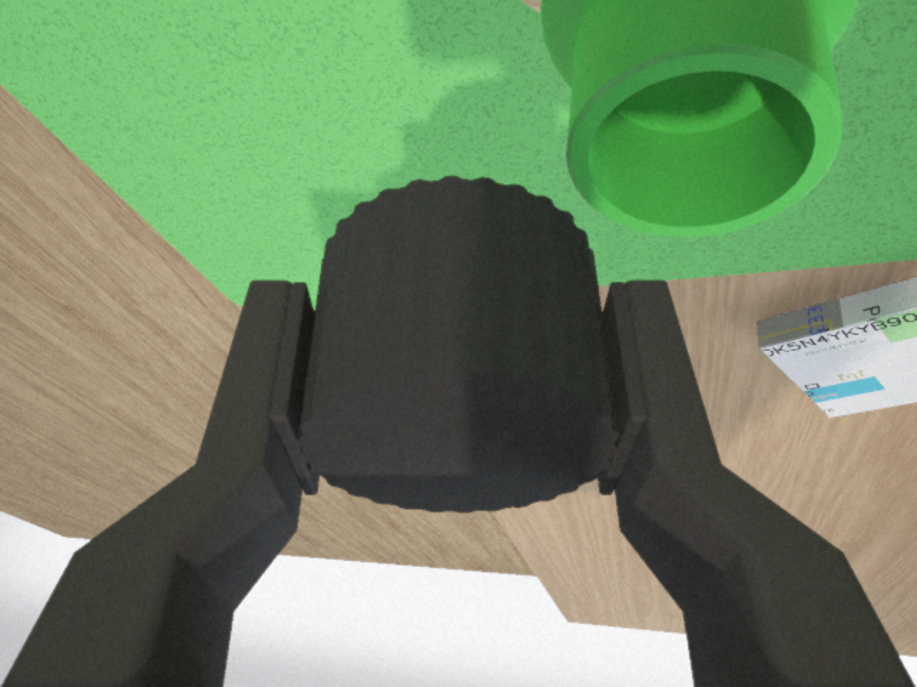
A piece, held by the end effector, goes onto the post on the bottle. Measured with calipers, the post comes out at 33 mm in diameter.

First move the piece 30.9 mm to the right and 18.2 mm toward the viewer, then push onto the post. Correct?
Not yet. Swing the piece's rear end 8° to the left and 4° away from the viewer, pivoting on its leading end. Then make that move, and push it straight on.
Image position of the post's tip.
(696, 158)
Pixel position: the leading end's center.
(458, 277)
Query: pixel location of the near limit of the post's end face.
(726, 53)
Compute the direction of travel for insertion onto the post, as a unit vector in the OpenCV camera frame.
[0.14, -0.86, 0.49]
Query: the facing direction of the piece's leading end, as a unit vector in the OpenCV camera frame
[0.00, -0.83, 0.56]
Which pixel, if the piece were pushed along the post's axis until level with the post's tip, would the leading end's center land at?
(465, 234)
